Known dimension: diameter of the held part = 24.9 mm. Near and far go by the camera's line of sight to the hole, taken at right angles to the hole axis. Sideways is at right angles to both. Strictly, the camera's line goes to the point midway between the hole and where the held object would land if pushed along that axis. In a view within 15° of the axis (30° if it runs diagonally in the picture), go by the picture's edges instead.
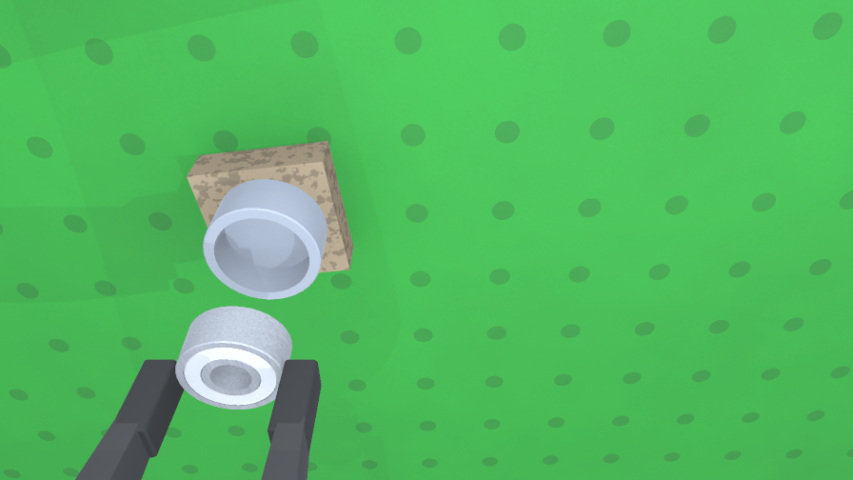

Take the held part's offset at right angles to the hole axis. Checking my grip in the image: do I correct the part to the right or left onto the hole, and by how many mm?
Left, 1.7 mm

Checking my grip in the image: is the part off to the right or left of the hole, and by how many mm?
Right, 1.7 mm

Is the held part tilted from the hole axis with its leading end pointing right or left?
left

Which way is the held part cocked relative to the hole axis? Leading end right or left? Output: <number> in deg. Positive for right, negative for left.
-2.5

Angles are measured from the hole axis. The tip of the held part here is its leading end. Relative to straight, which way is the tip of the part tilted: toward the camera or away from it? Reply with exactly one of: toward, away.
toward

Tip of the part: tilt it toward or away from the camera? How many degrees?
Away, 1.5°

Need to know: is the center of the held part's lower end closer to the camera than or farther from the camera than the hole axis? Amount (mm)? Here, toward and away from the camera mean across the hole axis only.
farther, 5.6 mm

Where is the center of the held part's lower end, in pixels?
[240, 342]

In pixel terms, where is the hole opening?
[262, 257]

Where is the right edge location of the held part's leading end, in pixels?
[290, 353]

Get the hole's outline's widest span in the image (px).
97 px

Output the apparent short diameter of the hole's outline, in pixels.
71 px

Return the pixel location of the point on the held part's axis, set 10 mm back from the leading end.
[231, 374]

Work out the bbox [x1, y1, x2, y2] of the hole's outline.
[214, 218, 309, 292]

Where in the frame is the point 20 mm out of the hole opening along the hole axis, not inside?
[244, 307]

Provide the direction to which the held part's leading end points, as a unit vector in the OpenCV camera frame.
[-0.04, -0.63, 0.78]

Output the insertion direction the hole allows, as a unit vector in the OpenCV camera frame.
[-0.01, -0.60, 0.80]

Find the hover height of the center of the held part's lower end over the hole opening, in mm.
26.2 mm

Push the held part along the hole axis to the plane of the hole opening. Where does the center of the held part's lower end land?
[263, 273]
